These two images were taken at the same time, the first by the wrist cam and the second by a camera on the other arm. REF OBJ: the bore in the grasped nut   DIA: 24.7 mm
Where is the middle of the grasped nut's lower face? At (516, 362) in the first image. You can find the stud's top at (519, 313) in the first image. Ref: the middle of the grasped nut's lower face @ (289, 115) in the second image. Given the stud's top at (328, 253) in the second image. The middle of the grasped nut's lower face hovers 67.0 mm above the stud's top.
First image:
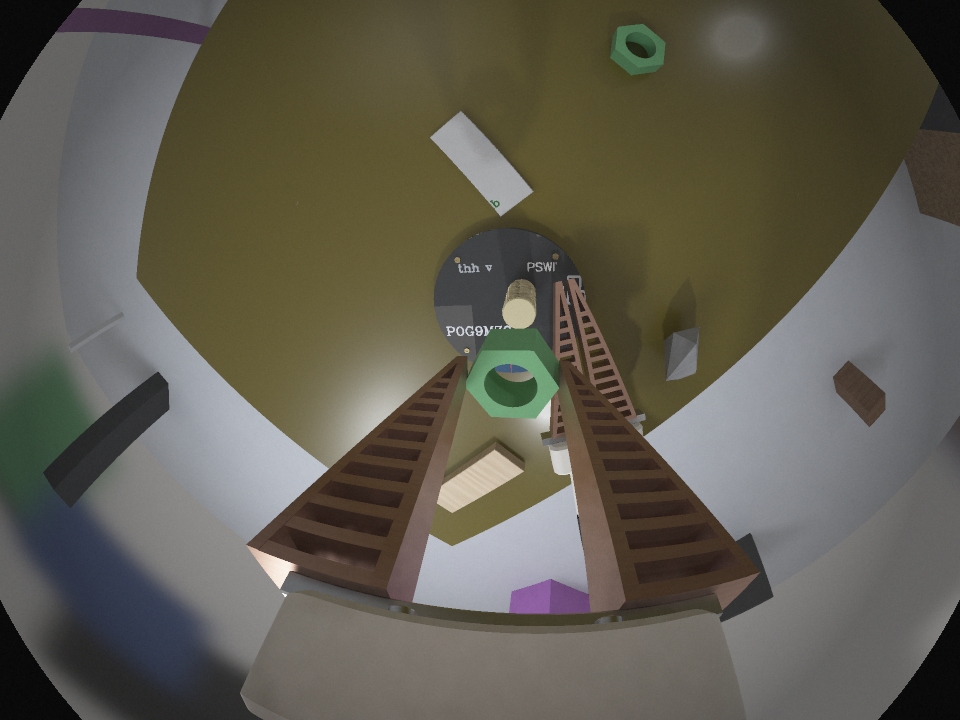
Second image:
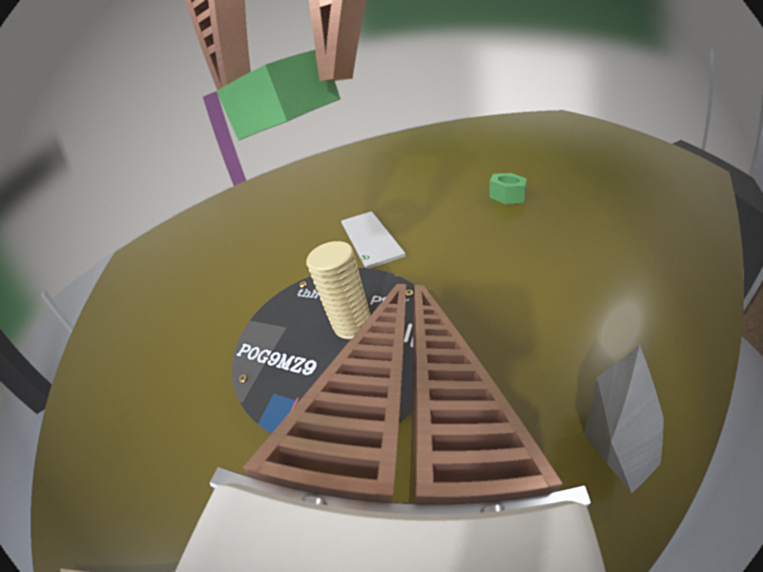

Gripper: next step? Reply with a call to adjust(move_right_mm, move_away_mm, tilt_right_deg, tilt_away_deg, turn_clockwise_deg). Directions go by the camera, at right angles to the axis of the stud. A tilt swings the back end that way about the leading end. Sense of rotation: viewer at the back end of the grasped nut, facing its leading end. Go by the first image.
adjust(-1.7, -1.1, 3, -5, 0)
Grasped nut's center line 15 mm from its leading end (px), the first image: (512, 379)
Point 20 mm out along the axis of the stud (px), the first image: (517, 324)
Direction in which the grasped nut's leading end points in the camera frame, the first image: [0.21, -0.54, 0.82]
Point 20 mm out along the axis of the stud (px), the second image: (317, 217)
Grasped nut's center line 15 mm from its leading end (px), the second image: (276, 81)
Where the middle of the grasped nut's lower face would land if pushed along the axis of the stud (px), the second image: (330, 255)
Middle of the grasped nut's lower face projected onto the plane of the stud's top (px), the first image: (521, 315)
